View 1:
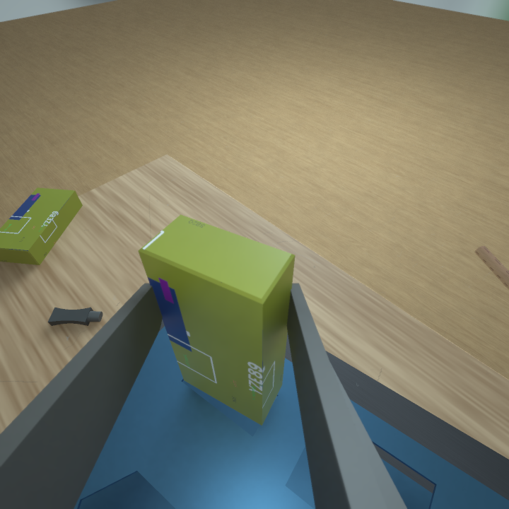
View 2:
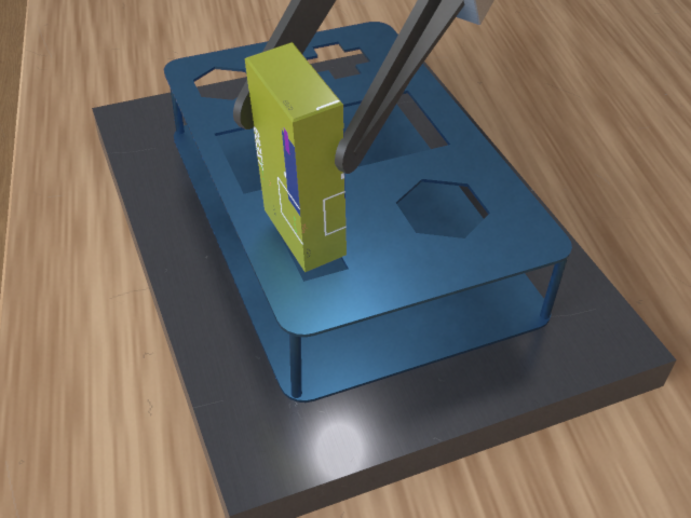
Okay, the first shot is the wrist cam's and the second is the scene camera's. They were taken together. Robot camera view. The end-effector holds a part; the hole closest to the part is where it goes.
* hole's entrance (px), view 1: (229, 388)
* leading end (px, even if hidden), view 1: (232, 383)
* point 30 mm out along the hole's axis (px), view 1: (224, 363)
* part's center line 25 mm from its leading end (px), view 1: (229, 356)
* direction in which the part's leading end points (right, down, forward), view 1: [0.01, 0.73, 0.68]
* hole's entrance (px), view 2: (309, 242)
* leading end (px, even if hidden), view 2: (304, 233)
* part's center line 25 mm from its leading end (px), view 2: (301, 194)
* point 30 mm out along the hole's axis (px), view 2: (308, 193)
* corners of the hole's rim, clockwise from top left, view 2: (271, 218), (314, 207), (348, 268), (303, 281)
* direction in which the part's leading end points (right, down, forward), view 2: [0.02, 0.63, 0.77]
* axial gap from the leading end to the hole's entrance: 5.3 mm
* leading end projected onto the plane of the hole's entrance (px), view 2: (304, 241)
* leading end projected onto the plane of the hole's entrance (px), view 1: (233, 387)
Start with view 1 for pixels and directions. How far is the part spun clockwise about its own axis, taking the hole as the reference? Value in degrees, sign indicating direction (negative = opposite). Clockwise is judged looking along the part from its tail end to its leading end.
-6
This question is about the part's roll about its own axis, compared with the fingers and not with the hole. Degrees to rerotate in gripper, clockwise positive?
-29°
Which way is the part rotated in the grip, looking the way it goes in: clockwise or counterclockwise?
clockwise
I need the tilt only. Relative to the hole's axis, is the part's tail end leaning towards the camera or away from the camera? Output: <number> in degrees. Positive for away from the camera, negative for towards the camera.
5
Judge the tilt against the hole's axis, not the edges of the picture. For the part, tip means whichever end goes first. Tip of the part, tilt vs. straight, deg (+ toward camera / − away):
5°
